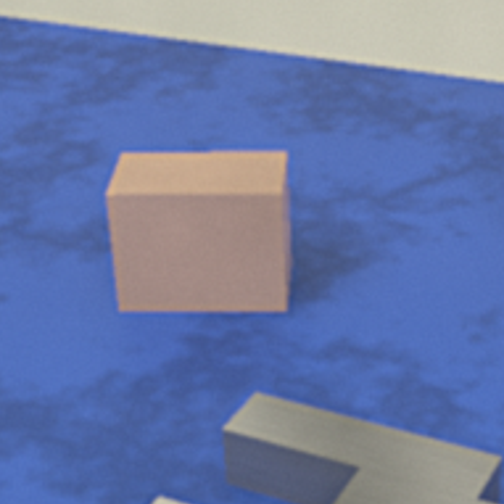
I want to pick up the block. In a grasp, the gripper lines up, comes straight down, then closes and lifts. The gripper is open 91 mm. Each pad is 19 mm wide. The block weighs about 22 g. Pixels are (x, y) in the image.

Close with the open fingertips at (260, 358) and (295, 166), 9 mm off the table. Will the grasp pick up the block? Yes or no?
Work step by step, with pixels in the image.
Way in: clear.
The fingers overlap it by 20 mm from their tips.
Width at the pads: 21 mm
Once gripped, the pads press on it head-on.
Weight: about 22 g
Center of mass: (203, 231), 16 mm horizontally from the middle of where it's gripped
The pads can hold that.
Answer: Yes
